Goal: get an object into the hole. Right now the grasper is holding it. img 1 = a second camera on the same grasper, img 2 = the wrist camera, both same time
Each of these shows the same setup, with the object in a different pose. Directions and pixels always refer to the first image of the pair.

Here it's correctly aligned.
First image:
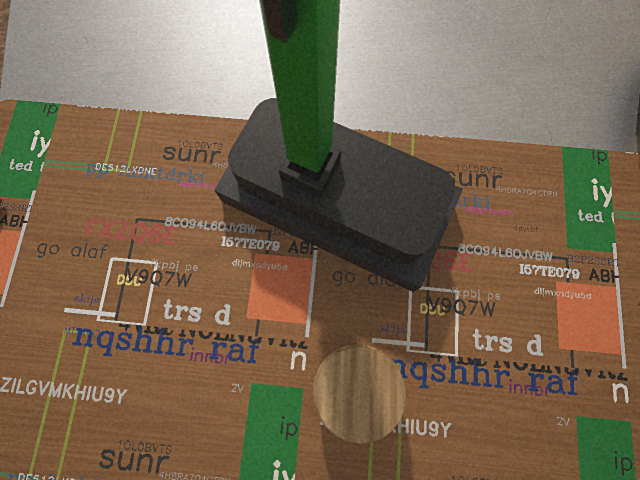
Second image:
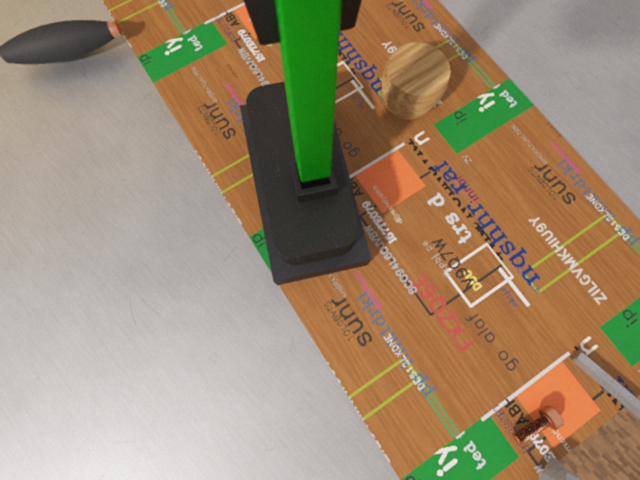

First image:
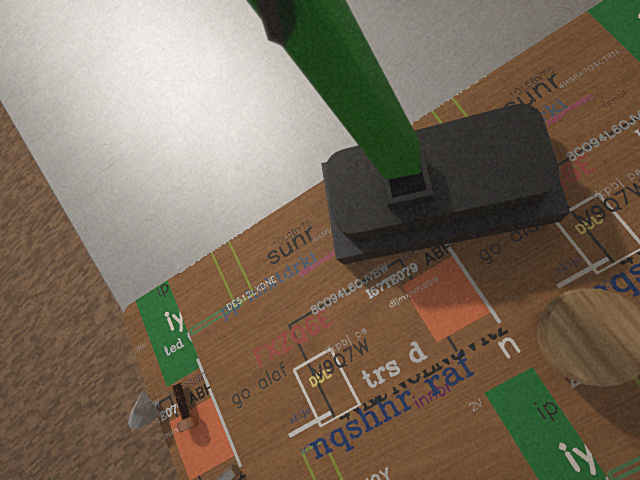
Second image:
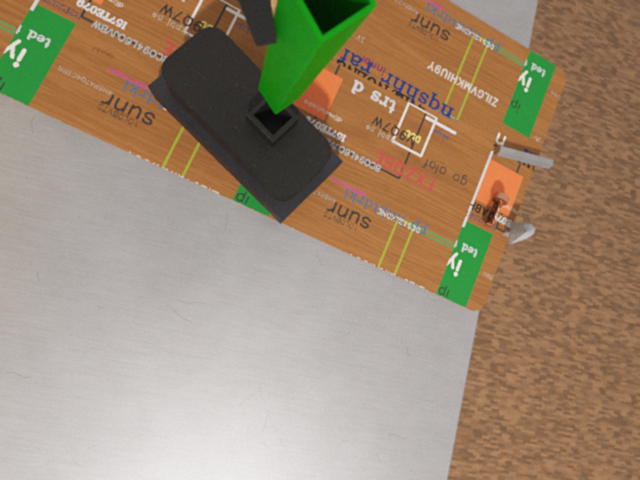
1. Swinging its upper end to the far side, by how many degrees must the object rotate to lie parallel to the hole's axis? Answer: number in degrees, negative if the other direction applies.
-9
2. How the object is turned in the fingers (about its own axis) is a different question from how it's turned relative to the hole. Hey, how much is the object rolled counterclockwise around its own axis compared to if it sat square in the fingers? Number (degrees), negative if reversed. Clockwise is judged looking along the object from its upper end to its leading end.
+22
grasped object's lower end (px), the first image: (401, 160)

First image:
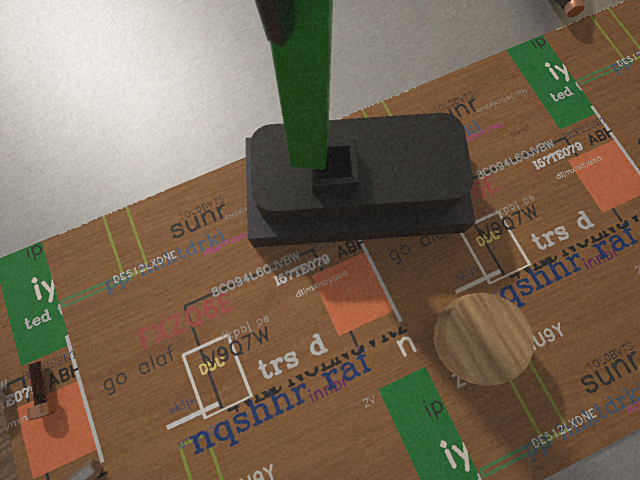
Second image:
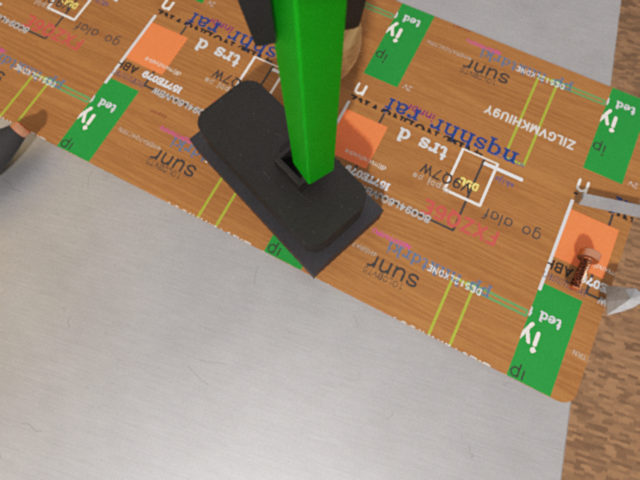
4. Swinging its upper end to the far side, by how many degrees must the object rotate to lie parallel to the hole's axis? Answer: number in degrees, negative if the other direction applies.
+1
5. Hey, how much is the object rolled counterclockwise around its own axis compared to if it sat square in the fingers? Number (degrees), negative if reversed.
+21
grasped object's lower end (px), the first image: (309, 152)

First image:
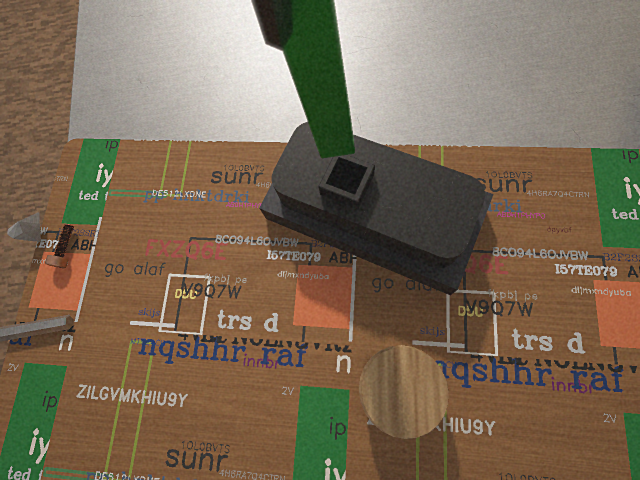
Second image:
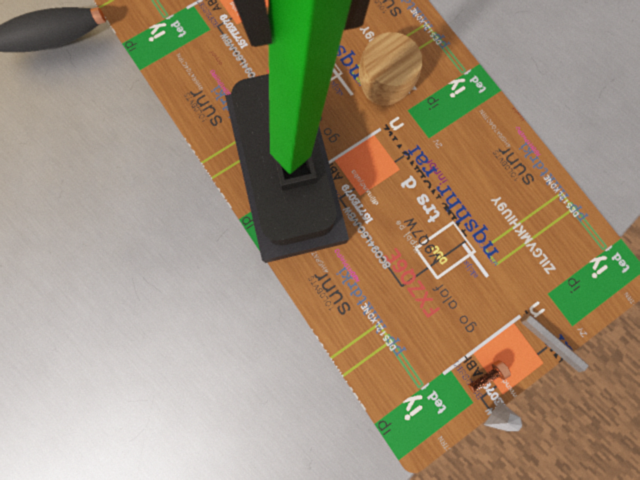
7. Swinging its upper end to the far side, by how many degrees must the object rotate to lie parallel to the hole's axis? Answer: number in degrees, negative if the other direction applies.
+5
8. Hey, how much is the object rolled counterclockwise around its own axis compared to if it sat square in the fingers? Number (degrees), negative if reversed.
+31
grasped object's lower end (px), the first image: (336, 139)
